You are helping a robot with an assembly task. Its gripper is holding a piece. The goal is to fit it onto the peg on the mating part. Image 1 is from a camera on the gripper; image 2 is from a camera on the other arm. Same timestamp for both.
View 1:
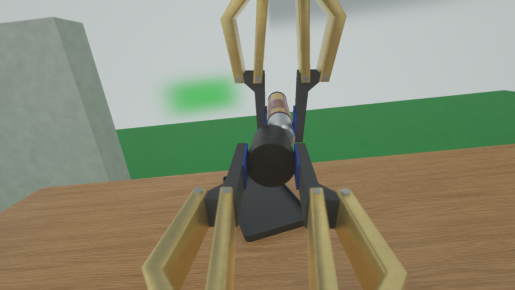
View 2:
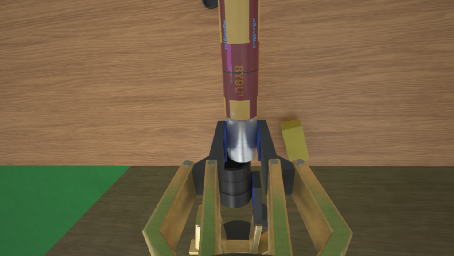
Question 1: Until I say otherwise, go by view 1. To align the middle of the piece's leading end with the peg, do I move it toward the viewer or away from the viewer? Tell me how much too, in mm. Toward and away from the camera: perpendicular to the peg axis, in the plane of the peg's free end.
toward, 0.5 mm
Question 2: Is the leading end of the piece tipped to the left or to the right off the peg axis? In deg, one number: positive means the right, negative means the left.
0
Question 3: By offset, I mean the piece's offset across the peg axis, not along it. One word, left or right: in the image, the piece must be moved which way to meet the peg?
right
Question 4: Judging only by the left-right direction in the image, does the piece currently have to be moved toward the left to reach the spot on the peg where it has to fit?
No
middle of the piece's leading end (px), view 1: (271, 142)
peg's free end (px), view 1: (280, 139)
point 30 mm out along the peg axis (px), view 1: (282, 154)
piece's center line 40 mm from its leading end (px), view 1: (271, 164)
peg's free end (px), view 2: (242, 155)
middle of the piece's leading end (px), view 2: (232, 159)
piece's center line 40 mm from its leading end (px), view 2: (234, 192)
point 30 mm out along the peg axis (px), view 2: (243, 182)
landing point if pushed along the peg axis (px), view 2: (232, 155)
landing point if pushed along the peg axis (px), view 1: (271, 140)
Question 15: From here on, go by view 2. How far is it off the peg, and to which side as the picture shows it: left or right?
8.5 mm to the left
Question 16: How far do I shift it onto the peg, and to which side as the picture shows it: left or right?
8.5 mm to the right
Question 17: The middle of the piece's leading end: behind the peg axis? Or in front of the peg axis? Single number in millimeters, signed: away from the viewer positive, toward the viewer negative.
+1.2
